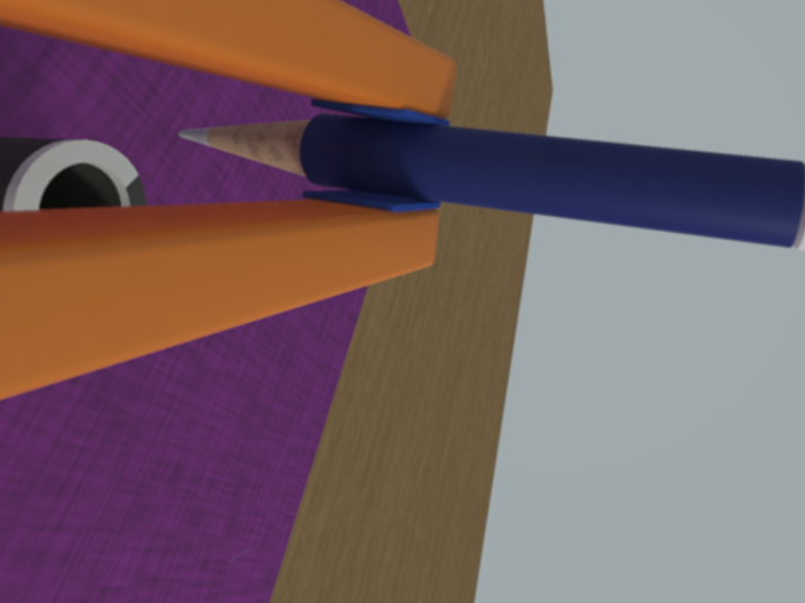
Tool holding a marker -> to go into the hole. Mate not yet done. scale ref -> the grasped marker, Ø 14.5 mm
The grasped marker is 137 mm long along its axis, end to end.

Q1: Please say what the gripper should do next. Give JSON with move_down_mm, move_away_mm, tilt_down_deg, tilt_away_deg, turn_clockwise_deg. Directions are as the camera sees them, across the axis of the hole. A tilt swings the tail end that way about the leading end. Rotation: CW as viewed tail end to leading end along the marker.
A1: {"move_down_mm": 16.5, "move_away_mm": -15.3, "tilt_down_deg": -4, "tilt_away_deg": 7, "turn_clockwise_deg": 0}
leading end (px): [181, 133]
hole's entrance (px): [88, 212]
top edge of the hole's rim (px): [88, 162]
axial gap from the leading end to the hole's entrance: 6.1 mm
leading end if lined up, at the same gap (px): [117, 213]
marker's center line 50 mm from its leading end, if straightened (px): [408, 142]
